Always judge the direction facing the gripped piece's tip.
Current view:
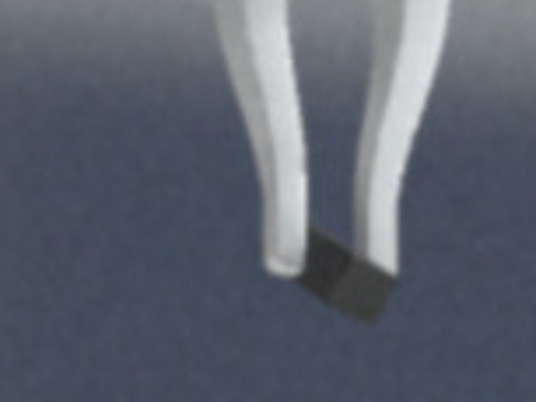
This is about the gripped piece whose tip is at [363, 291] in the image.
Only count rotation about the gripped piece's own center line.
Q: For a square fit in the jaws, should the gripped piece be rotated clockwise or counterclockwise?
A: counterclockwise
